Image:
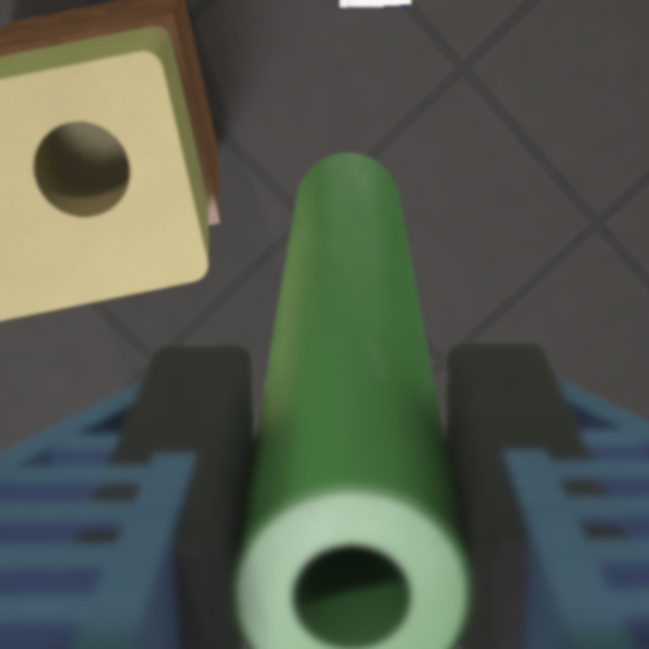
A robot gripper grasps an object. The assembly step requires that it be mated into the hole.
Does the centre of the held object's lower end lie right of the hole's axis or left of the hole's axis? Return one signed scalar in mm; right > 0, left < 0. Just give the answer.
+41.4

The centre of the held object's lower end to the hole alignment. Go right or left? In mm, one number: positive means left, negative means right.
+41.4

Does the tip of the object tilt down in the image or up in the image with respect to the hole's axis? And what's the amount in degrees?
Down, 0.4 degrees

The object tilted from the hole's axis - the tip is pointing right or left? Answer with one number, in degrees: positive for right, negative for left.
+5.2

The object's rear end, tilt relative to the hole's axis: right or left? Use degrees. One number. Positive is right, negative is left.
-5.2

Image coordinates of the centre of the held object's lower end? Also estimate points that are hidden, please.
(347, 205)

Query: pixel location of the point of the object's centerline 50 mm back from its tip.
(348, 295)

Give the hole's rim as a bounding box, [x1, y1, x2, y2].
[33, 121, 129, 217]

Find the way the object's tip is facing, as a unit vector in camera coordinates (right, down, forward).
[-0.01, -0.38, 0.92]

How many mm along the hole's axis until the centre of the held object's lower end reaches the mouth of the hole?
Hard to tell from nearly end-on: probably 26 to 50 mm. A look from the side would settle it.

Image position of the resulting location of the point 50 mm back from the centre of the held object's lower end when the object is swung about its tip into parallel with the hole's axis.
(388, 297)

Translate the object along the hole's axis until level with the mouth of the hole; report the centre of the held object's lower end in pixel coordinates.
(332, 169)
